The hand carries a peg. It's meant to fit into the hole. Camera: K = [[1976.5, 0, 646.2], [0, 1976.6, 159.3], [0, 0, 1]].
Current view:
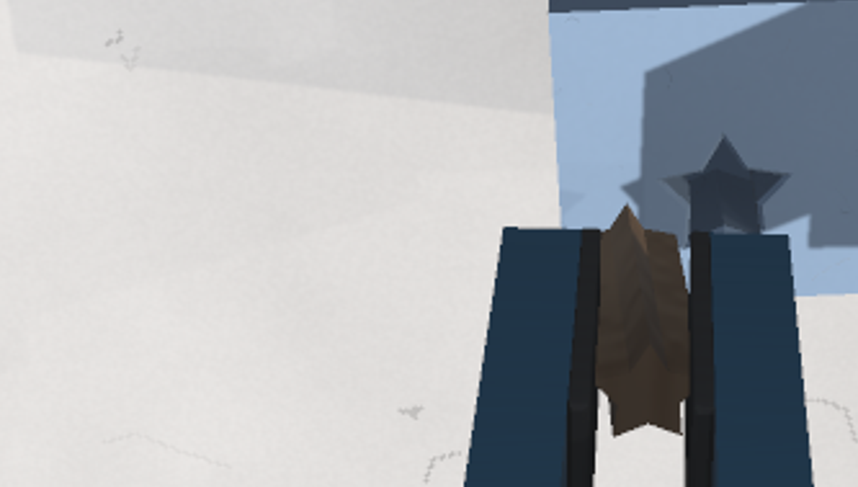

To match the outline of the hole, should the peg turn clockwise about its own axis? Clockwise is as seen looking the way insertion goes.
no
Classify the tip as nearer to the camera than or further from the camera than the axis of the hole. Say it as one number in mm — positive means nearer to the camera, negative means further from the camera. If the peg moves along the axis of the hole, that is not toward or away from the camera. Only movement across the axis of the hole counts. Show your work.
Tip at (625, 249), hole at (724, 197)
Gap along the axis ≈ 5.7 mm
Pushed straight in, it lands at (624, 219)
Its miss has a component of 12.5 px further from the camera
Scale that way ≈ 9.53 px/mm
Offset = 12.5 / 9.53 = 1.3 mm
=> -1.3
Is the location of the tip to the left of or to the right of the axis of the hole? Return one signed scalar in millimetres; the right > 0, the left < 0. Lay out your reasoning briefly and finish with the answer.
Tip at (625, 249), hole at (724, 197)
Gap along the axis ≈ 5.7 mm
Pushed straight in, it lands at (624, 219)
Its miss has a component of 101.3 px to the left
Scale that way ≈ 10.82 px/mm
Offset = 101.3 / 10.82 = 9.4 mm
=> -9.4
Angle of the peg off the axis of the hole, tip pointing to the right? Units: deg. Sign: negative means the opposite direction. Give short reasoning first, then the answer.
Tip at (625, 249)
20 mm back along its center line: (643, 363)
If it were straight, that would be at (631, 370)
The difference has a component of 12.6 px to the right
At about 12.35 px/mm, that's 12.6 / 12.35 = 1.0 mm
Its back end leans asin(1.0 / 20) = 3° that way, so its tip points to the left
=> -3
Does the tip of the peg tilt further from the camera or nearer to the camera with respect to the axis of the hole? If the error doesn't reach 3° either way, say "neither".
neither
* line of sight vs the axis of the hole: 28°
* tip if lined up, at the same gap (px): (728, 226)
